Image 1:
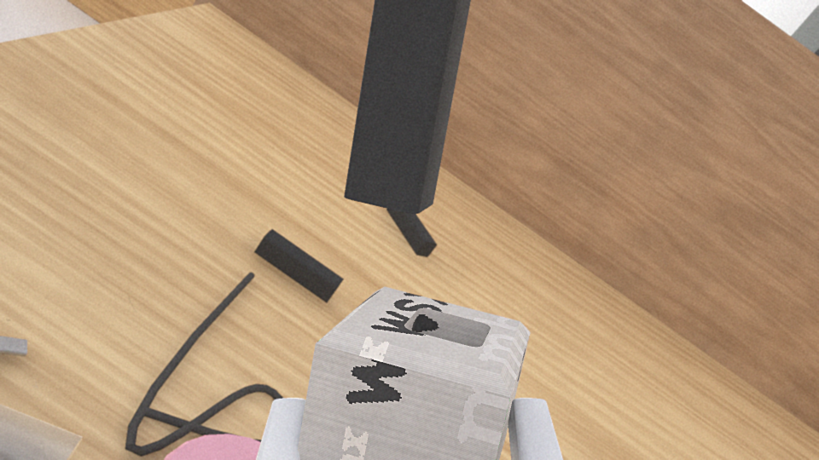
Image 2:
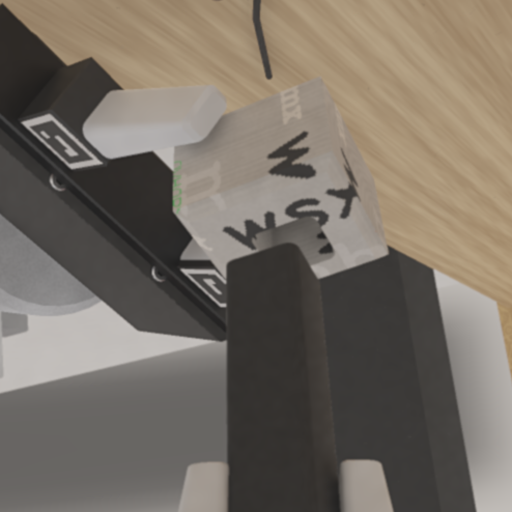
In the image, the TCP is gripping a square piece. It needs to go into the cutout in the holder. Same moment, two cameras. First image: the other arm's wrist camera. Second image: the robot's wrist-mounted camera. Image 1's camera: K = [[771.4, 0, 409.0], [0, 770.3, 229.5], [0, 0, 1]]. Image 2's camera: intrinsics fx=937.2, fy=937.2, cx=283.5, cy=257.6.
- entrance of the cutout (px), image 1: (448, 326)
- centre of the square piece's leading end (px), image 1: (389, 200)
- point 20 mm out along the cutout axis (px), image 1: (473, 208)
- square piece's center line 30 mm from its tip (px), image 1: (421, 12)
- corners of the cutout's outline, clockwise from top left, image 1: (420, 306), (492, 325), (480, 349), (401, 328)
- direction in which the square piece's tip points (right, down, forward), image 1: [-0.17, 0.96, 0.24]
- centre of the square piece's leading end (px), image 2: (273, 275)
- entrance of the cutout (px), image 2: (294, 246)
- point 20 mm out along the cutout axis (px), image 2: (303, 331)
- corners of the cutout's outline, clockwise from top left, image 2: (248, 236), (312, 213), (338, 256), (277, 277)
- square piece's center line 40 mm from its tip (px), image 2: (284, 499)
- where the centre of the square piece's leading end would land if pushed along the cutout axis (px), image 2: (267, 197)
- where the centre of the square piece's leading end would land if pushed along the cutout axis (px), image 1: (370, 304)

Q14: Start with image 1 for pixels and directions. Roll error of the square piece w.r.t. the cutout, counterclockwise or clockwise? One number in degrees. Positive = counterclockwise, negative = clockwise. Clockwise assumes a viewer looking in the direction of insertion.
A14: -1

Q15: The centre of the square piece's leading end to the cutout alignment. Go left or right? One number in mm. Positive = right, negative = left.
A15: 13.4

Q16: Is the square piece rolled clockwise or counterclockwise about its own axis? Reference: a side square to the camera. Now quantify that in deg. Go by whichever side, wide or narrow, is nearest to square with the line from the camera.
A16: clockwise, 15°

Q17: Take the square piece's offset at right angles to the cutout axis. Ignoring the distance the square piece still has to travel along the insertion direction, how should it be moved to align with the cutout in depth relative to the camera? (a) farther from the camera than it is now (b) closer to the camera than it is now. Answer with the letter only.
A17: b

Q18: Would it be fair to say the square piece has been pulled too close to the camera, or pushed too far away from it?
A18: pushed

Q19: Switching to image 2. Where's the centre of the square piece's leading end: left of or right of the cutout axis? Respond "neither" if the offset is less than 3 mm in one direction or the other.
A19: left

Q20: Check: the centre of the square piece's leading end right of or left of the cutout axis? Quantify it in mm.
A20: left, 4.1 mm
